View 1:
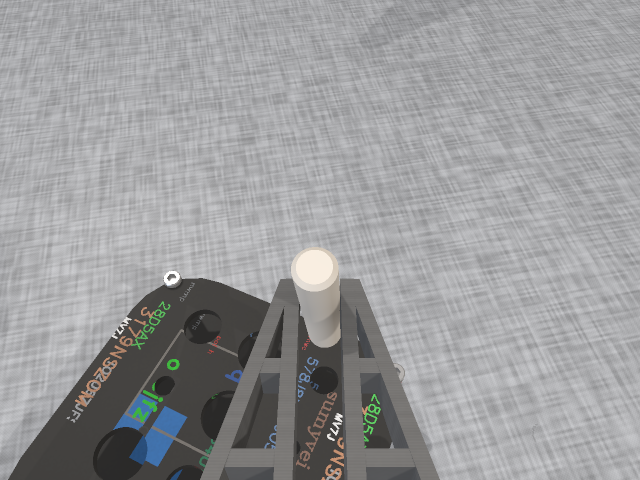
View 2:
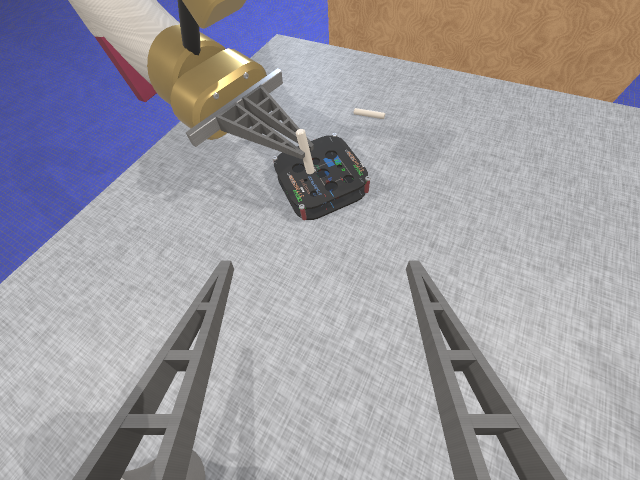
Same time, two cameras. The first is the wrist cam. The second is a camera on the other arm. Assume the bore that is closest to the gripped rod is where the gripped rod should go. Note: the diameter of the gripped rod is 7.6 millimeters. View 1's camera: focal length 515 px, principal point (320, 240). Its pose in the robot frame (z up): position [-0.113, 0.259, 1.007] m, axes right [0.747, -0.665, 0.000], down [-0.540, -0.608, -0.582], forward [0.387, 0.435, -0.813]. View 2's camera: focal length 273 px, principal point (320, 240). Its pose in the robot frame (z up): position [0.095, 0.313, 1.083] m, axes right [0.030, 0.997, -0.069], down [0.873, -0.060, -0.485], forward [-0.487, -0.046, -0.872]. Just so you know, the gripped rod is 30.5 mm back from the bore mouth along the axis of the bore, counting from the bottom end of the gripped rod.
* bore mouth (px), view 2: (313, 193)
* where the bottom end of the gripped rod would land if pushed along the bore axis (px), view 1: (324, 380)
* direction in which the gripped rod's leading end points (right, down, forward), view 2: [0.18, 0.61, 0.77]
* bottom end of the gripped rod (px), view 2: (310, 172)
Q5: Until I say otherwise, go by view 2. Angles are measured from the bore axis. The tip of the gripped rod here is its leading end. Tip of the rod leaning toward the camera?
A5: Yes
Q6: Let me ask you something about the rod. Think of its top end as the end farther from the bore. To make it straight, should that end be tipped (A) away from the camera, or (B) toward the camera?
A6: B
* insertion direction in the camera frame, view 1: [0.00, 0.58, 0.81]
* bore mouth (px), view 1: (324, 380)
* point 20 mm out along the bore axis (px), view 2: (311, 180)
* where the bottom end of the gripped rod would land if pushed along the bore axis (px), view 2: (313, 193)
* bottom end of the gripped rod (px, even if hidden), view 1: (325, 332)
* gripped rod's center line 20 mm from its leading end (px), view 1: (320, 305)
